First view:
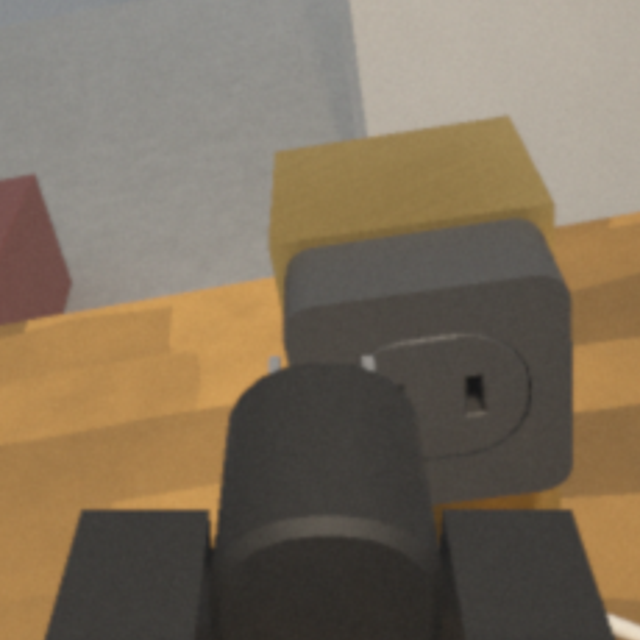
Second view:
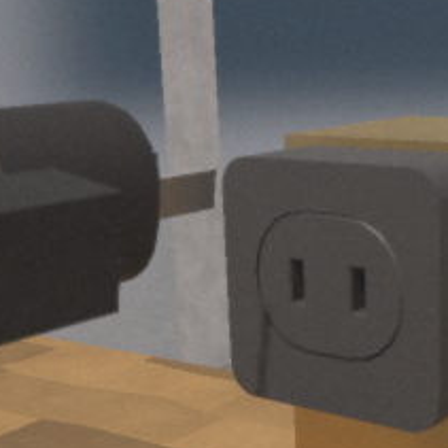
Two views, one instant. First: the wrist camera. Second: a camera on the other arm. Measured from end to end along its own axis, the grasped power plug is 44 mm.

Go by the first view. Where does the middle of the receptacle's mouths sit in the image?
(435, 401)

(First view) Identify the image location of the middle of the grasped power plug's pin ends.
(321, 373)

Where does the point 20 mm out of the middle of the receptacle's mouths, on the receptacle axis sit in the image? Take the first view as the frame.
(451, 482)

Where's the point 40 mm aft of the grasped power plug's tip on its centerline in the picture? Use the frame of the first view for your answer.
(326, 592)

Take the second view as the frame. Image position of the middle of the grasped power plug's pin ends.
(184, 178)

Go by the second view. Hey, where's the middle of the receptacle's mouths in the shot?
(326, 286)

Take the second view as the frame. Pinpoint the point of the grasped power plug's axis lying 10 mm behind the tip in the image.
(138, 186)

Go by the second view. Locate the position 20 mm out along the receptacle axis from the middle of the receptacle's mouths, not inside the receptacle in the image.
(247, 312)

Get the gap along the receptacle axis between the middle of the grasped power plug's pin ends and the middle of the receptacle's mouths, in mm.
15.6 mm

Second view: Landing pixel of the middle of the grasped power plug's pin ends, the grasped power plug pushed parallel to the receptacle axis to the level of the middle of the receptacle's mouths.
(248, 167)

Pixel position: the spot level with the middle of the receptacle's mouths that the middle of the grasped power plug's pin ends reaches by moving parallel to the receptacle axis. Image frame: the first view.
(319, 315)

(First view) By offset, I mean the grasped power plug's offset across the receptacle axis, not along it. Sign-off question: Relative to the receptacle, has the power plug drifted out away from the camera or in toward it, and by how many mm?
In toward the camera, 18.6 mm

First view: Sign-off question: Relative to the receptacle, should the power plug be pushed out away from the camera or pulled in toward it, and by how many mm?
Out away from the camera, 18.6 mm

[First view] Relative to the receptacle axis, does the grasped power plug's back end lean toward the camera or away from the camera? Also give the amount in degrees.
0 degrees

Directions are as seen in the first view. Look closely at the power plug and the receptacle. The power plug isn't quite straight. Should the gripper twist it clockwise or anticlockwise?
anticlockwise

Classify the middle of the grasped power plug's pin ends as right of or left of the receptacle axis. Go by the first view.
left

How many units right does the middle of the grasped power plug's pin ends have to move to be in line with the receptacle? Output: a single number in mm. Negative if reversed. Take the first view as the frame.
16.5

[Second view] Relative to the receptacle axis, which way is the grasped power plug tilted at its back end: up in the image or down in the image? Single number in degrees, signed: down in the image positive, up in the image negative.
0

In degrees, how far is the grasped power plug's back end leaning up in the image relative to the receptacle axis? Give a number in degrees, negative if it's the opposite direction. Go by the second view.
0

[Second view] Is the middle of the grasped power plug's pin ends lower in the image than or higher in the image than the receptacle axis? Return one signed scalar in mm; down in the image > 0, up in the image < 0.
-22.6

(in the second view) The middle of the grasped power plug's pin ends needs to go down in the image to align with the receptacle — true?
yes
